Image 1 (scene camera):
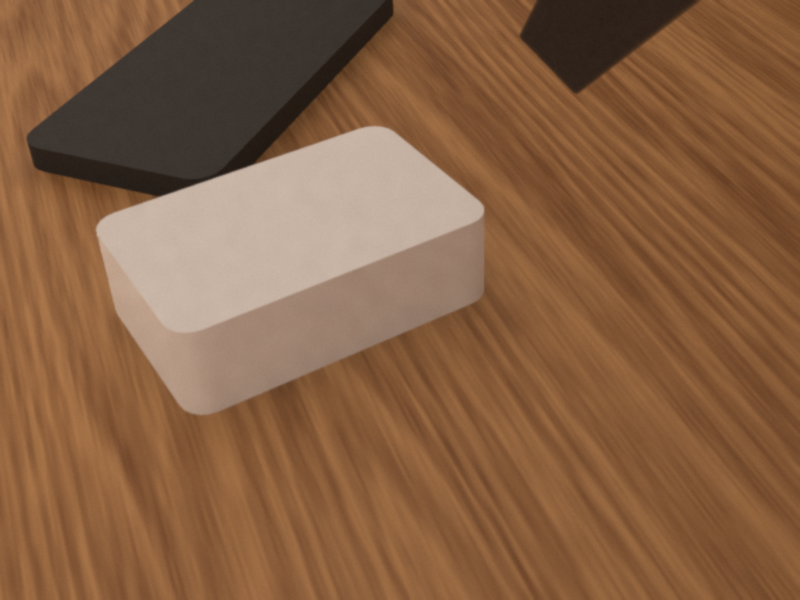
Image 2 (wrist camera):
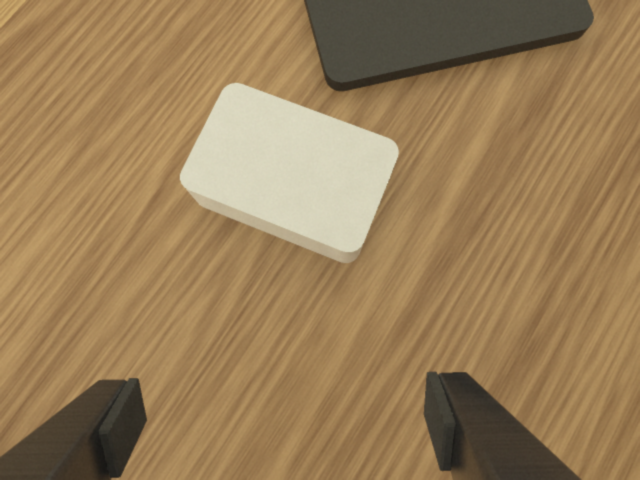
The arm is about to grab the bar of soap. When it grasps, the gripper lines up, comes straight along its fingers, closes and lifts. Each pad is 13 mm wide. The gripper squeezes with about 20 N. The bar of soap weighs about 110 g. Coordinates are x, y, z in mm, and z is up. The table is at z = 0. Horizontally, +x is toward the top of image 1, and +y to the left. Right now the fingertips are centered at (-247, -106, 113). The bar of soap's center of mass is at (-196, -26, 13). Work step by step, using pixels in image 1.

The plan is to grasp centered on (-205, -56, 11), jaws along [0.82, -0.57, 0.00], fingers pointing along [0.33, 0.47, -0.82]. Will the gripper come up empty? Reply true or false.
Open fingertips: (327, 349) and (472, 217)
Their height above the table: 11 mm
Way in: clear.
The fingers overlap it by 20 mm from their tips.
They meet a corner or a slope.
That's too steep for friction to hold.
Answer: true
